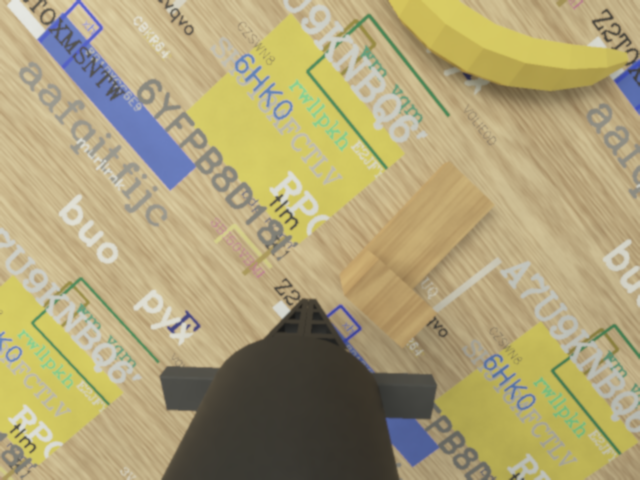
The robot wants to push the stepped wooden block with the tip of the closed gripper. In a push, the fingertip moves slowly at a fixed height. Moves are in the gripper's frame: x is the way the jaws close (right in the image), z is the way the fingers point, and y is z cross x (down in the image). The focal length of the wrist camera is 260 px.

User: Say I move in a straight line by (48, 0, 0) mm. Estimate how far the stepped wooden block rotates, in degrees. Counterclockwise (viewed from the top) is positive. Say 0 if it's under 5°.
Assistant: 18
